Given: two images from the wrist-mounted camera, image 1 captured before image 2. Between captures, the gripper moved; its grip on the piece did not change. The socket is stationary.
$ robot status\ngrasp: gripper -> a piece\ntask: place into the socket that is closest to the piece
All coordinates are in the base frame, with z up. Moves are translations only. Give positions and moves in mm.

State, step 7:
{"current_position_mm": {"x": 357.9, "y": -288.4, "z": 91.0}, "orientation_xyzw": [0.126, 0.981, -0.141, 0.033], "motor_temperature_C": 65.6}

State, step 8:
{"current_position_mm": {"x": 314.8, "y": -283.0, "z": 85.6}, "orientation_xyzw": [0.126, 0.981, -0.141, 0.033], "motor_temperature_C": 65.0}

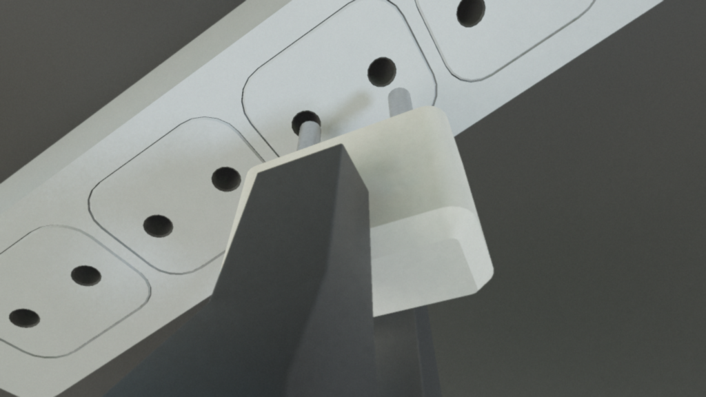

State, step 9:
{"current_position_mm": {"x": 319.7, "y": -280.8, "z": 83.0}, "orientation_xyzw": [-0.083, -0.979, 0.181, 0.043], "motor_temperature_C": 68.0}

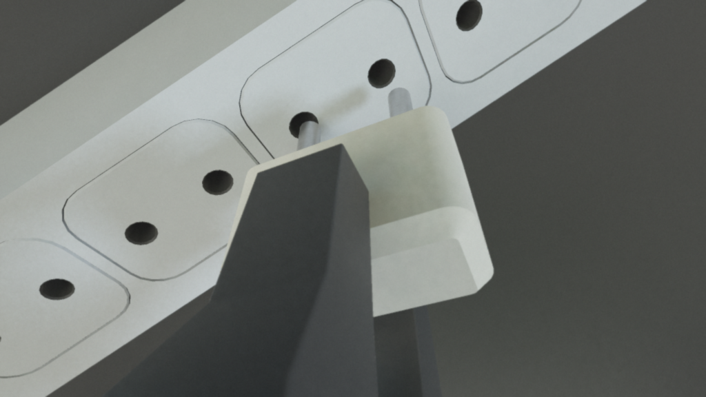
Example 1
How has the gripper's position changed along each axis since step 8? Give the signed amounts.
{"x": 4.9, "y": 2.2, "z": -2.6}
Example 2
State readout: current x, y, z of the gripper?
{"x": 319.7, "y": -280.8, "z": 83.0}
